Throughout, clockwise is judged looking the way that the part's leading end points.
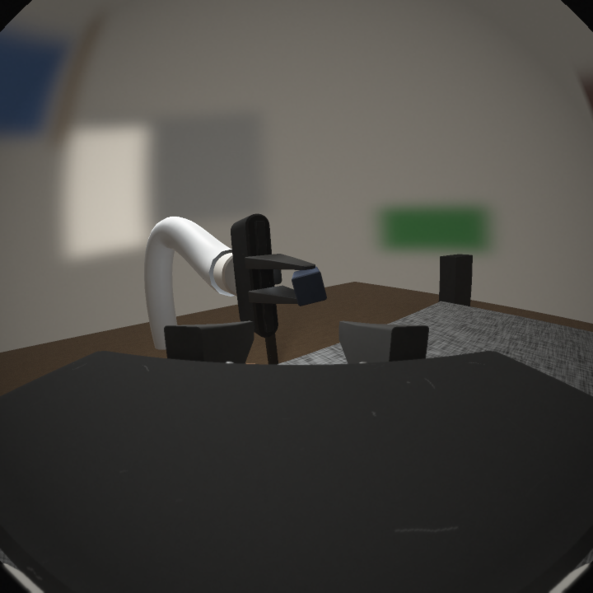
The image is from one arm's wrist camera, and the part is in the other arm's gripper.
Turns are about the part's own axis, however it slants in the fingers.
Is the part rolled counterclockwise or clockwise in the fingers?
clockwise

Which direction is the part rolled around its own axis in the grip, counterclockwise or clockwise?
clockwise
